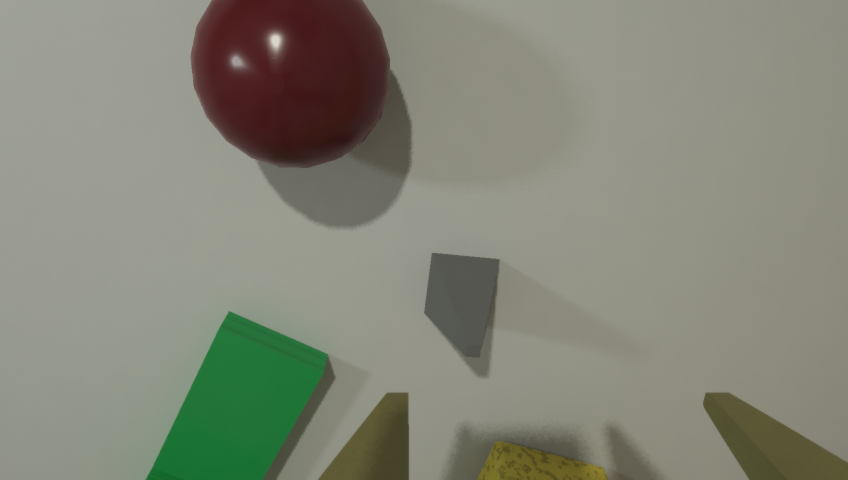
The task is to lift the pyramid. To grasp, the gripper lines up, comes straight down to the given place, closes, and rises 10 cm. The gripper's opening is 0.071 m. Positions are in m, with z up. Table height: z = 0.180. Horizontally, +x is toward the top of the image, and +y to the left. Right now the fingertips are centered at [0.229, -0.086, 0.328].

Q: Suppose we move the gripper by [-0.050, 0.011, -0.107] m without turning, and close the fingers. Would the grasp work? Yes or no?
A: Yes
